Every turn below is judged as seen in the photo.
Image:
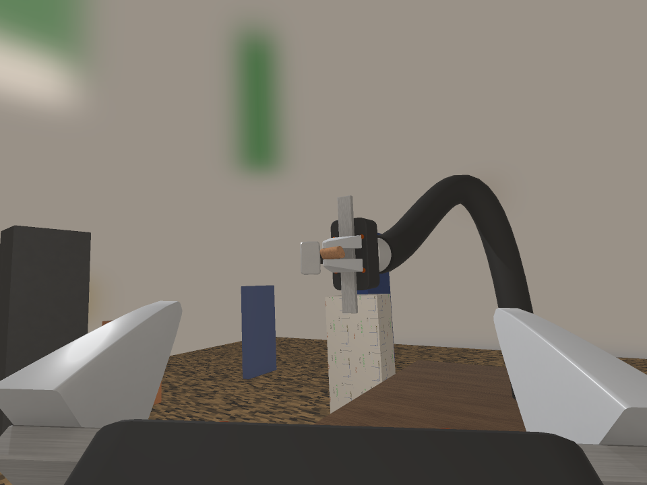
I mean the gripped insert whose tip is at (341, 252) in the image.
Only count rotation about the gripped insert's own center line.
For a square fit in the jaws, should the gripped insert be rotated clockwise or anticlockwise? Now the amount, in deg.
25° clockwise

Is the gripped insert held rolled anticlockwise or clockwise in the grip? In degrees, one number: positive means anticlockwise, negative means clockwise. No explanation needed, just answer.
+25
